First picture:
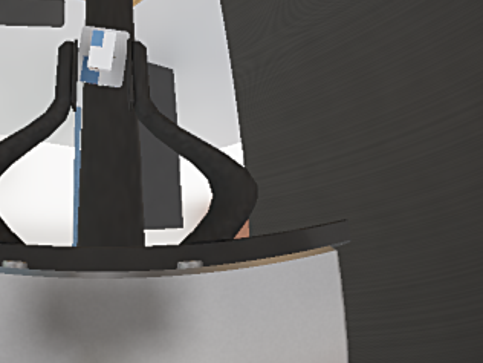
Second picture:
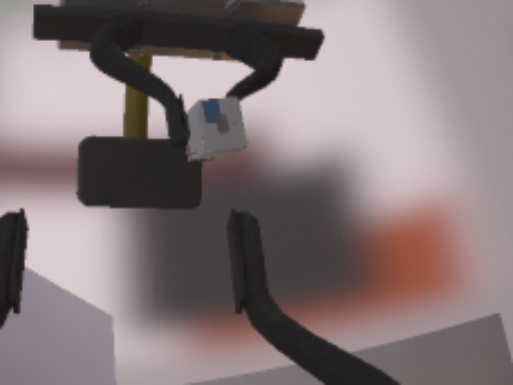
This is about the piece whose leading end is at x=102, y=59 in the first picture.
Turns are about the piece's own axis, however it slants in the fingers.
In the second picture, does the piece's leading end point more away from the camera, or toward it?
Toward
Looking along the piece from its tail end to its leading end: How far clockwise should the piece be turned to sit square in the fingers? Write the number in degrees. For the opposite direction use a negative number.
-8
